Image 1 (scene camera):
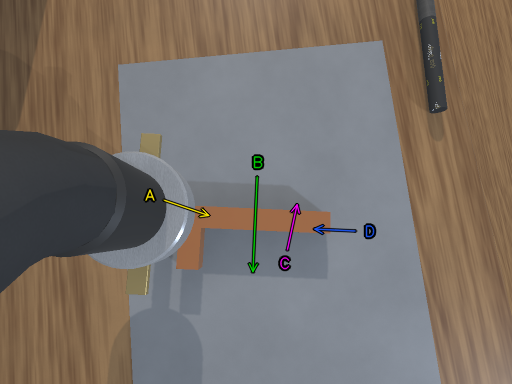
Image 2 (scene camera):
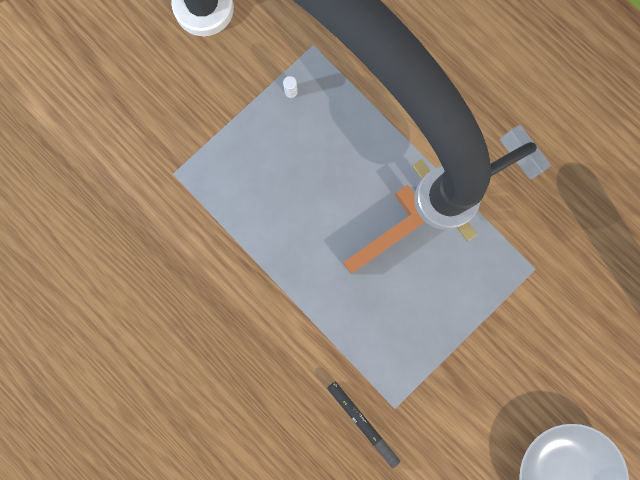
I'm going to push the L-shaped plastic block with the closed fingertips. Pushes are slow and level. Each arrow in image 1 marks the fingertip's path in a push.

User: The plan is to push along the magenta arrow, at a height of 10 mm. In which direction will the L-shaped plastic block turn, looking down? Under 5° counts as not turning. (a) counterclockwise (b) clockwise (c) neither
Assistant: a
